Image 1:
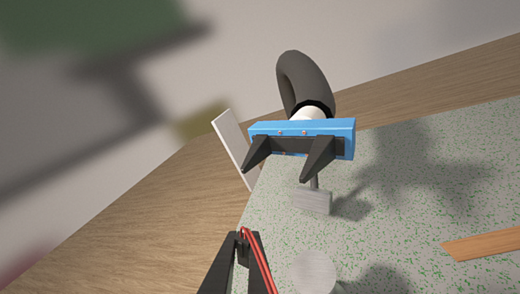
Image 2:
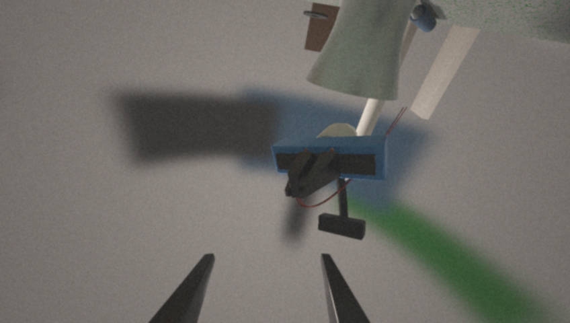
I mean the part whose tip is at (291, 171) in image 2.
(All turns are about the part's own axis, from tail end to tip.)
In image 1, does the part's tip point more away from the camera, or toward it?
away
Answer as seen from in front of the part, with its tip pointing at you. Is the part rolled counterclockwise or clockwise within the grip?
counterclockwise
